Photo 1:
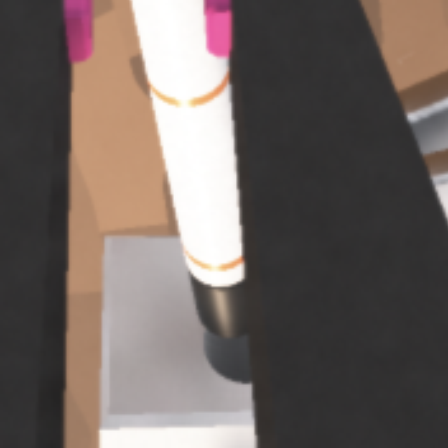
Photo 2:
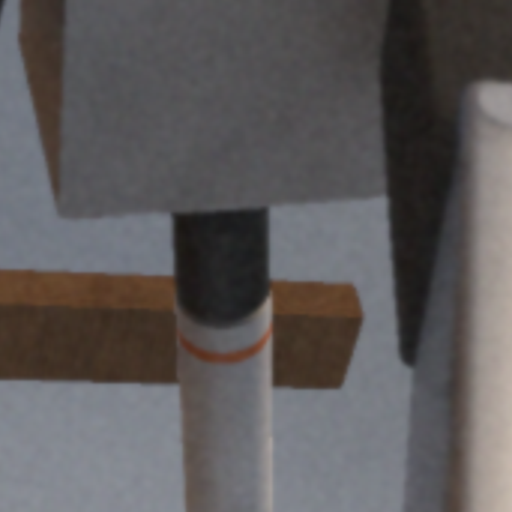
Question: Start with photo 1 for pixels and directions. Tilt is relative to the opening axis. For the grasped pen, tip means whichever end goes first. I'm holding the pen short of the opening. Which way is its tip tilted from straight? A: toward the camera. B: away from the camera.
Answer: B
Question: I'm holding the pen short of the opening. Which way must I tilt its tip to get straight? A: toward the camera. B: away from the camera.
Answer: A
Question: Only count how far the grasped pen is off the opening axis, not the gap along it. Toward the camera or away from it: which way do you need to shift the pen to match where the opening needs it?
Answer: Toward
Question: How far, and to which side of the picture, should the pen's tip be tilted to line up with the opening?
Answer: 6.2° to the left
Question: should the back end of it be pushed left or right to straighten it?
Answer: right
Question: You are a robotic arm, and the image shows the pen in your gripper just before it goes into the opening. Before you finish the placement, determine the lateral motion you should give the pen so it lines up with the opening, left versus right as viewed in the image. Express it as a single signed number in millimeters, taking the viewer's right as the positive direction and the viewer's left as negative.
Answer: +2.0 mm
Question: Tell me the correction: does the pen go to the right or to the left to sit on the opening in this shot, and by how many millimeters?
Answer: To the right, 2.0 millimeters
